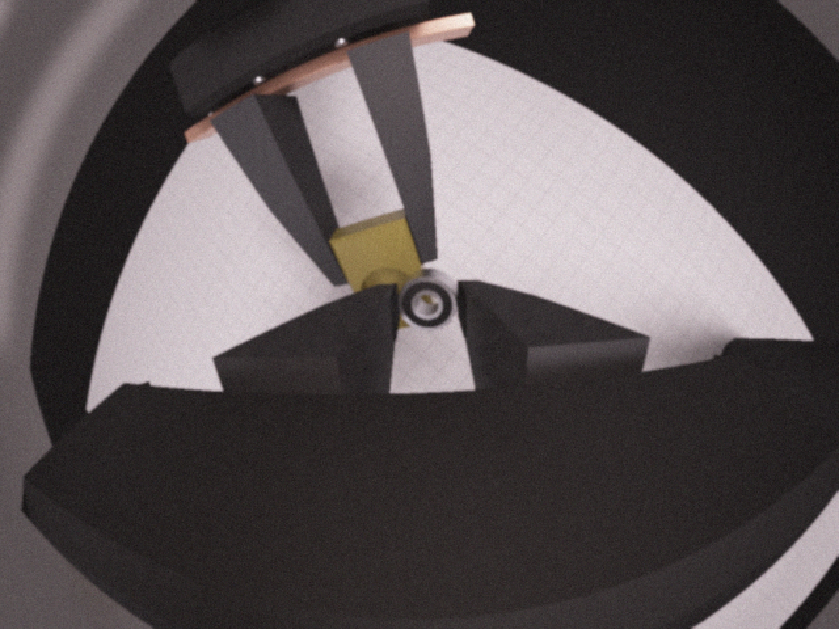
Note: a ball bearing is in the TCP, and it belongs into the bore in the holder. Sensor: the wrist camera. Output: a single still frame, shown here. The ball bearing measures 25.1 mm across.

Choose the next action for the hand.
Swing the ball bearing's tail end 9 degrees to the right and 10 degrees away from the viewer, pivoting on its leading end. Shift the ball bearing 19.2 mm to the left and 2.1 mm away from the viewer. Then guide it straight in.
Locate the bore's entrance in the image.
(388, 292)
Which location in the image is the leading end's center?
(430, 294)
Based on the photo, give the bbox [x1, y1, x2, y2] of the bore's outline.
[360, 267, 415, 314]
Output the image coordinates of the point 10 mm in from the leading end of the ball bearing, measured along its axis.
(427, 303)
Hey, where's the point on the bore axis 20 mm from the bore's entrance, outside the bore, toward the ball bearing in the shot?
(384, 318)
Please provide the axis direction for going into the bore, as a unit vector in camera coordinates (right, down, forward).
[0.00, -0.60, 0.80]
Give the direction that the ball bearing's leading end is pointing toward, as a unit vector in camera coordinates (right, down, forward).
[0.15, -0.44, 0.89]
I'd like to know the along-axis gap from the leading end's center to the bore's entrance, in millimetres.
3.8 mm
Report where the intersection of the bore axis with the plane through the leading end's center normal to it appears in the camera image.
(387, 296)
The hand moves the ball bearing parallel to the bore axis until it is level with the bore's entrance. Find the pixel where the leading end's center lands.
(430, 290)
